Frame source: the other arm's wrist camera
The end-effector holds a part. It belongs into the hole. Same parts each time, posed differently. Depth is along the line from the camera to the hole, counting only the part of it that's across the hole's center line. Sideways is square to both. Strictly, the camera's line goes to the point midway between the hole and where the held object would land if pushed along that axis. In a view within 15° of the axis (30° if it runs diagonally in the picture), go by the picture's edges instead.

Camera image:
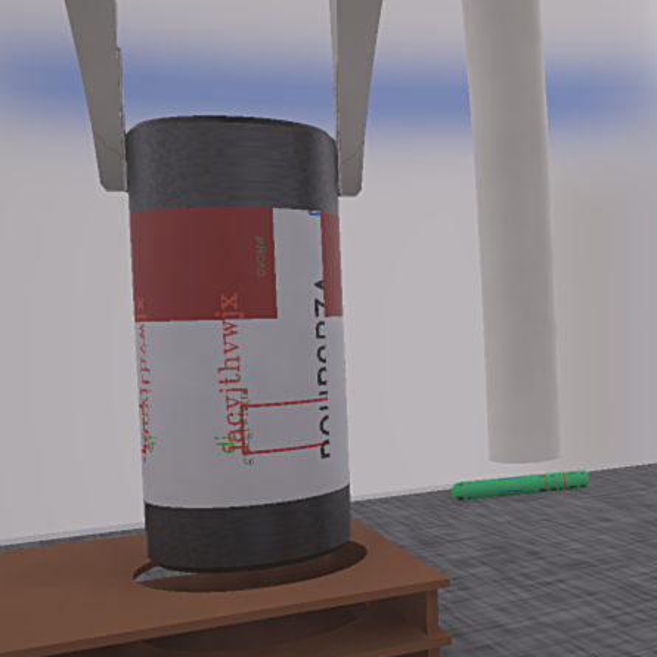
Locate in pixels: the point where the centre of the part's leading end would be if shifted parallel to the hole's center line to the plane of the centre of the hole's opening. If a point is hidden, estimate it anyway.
(253, 560)
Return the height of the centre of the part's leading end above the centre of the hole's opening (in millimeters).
2.9 mm

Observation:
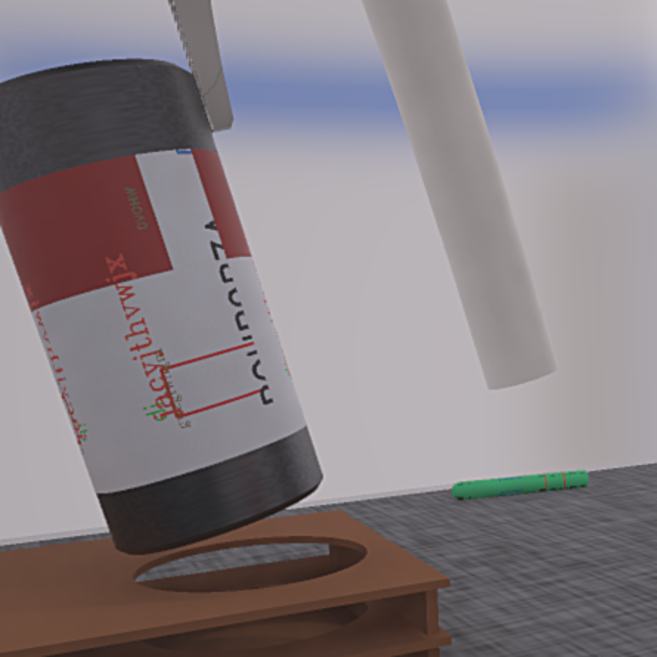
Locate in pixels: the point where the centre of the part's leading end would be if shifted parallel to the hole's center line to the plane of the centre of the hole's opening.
(228, 571)
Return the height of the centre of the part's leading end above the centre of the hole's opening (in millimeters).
14.2 mm

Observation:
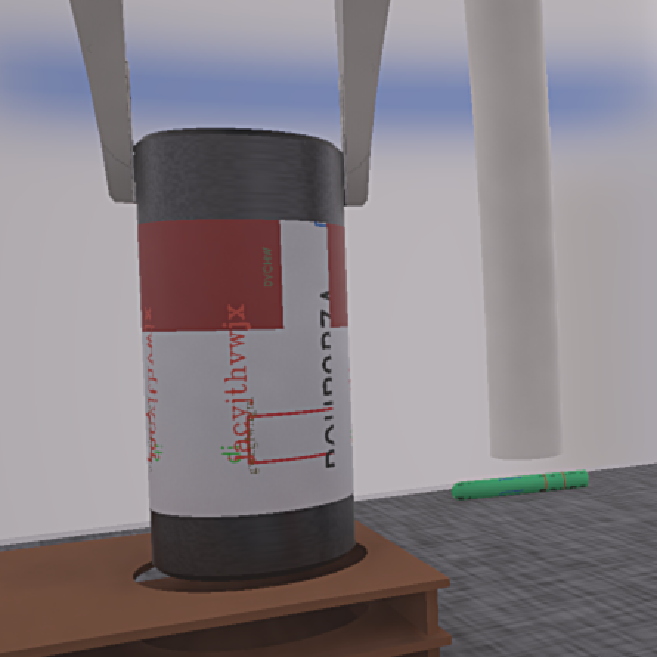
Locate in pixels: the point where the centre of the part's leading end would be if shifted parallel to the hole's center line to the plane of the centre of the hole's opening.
(257, 558)
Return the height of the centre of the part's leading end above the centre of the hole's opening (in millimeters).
0.3 mm

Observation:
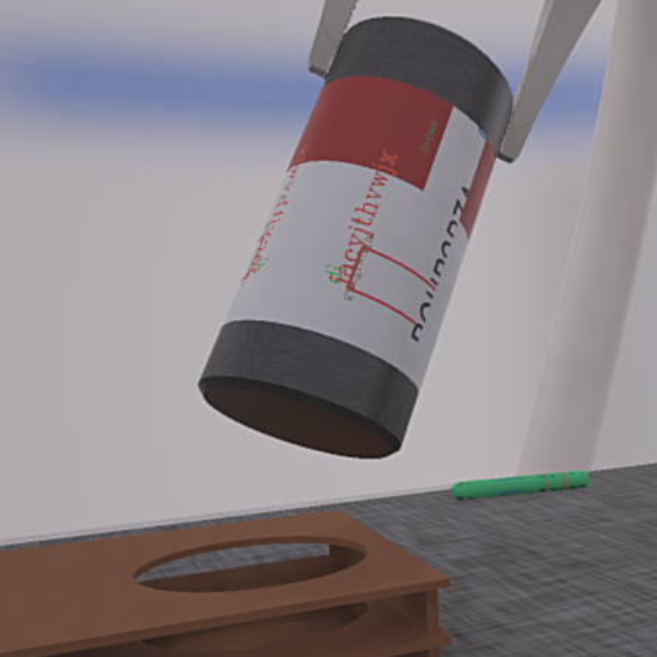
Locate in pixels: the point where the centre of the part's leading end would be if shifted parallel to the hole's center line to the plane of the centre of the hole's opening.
(304, 573)
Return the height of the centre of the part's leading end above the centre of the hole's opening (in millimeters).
37.8 mm

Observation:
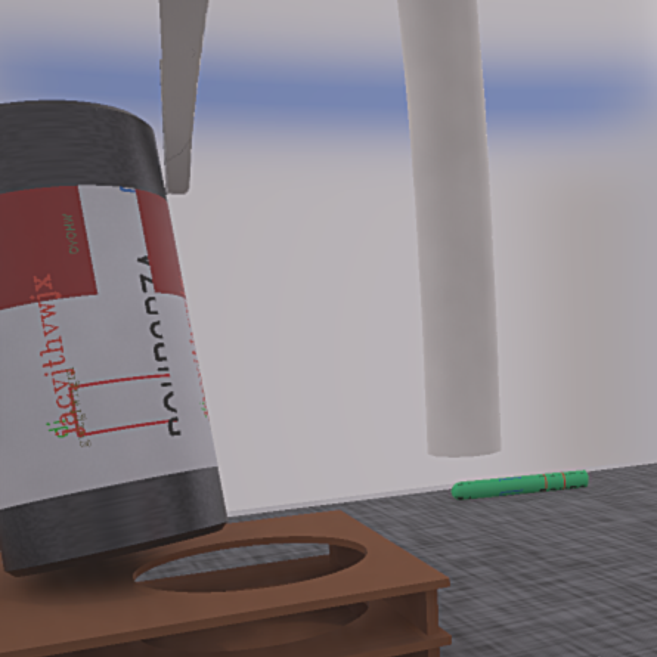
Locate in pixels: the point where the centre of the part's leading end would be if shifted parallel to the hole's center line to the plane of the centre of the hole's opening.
(124, 575)
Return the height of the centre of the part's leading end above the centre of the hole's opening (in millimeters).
6.1 mm

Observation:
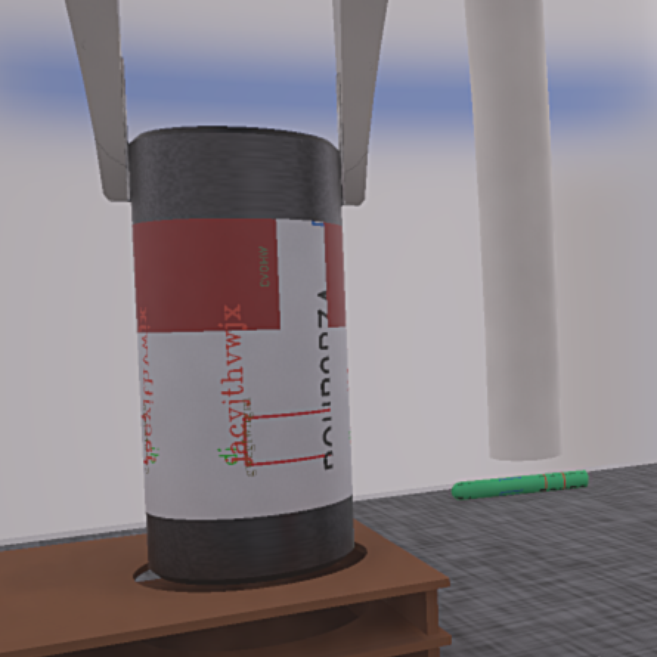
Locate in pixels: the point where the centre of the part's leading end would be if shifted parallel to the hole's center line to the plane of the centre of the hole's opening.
(255, 561)
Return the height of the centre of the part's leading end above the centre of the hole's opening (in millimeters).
0.2 mm

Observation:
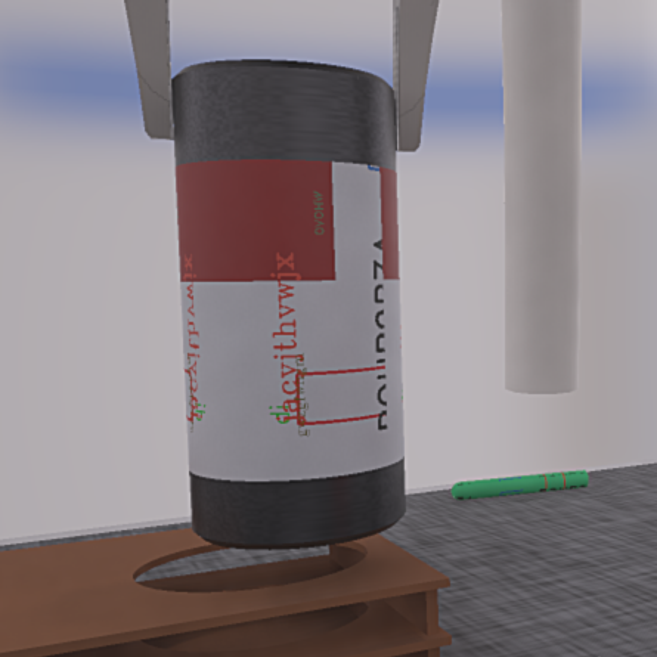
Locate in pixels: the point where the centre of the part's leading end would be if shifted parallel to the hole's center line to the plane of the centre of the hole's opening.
(304, 572)
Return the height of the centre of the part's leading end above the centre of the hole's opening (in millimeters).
12.3 mm

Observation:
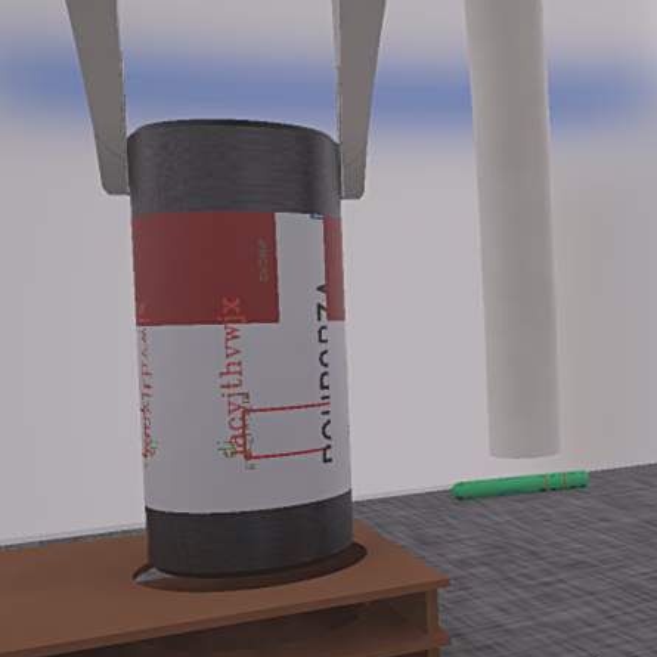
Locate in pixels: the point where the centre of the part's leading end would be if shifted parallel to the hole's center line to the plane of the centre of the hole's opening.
(254, 561)
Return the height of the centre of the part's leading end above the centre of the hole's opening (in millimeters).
1.8 mm
